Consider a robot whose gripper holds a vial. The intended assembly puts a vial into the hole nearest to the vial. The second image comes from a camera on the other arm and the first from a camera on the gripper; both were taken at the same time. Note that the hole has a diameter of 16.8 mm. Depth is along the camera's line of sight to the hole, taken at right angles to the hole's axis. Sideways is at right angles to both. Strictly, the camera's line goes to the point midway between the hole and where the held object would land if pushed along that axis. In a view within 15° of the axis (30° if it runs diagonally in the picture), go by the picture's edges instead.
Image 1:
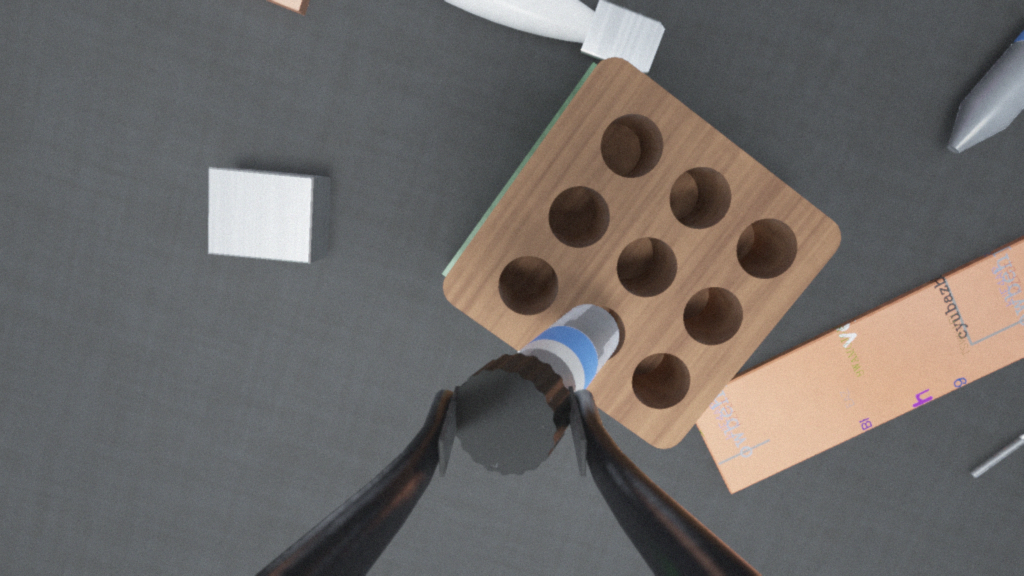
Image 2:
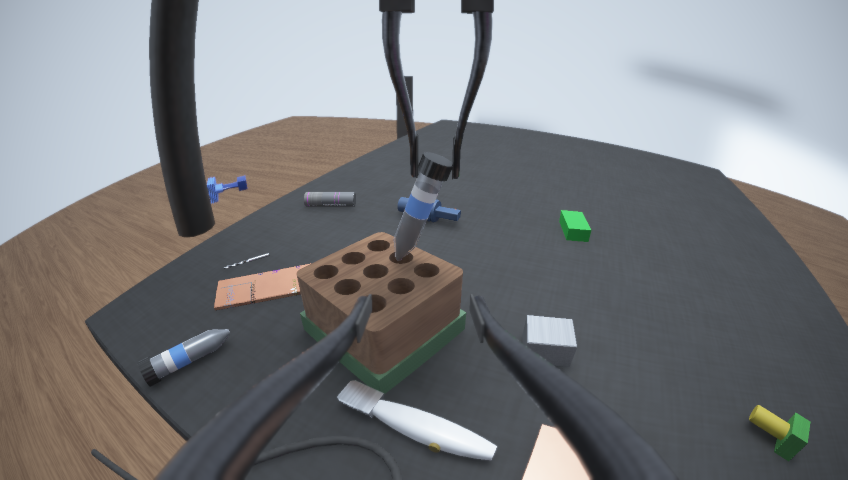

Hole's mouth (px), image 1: (595, 334)
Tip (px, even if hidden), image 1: (601, 320)
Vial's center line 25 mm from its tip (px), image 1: (578, 345)
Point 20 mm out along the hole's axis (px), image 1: (604, 353)
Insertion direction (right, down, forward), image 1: [0.00, -0.18, 0.98]
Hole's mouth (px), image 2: (401, 257)
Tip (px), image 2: (398, 259)
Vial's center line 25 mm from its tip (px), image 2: (410, 228)
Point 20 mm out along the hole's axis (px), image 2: (400, 231)
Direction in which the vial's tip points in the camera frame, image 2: [-0.35, 0.81, 0.47]
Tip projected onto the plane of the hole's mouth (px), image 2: (398, 260)
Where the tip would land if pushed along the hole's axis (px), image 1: (601, 320)
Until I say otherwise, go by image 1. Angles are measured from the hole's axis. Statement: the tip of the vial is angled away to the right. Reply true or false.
true
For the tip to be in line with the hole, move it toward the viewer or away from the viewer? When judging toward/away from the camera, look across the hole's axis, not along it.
Away
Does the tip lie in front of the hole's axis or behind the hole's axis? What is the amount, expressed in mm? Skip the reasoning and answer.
3 mm in front
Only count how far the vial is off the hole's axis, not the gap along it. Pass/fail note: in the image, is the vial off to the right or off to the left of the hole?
Off to the right
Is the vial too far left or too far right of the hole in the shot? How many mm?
Right, 3 mm
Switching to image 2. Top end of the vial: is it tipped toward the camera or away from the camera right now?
toward
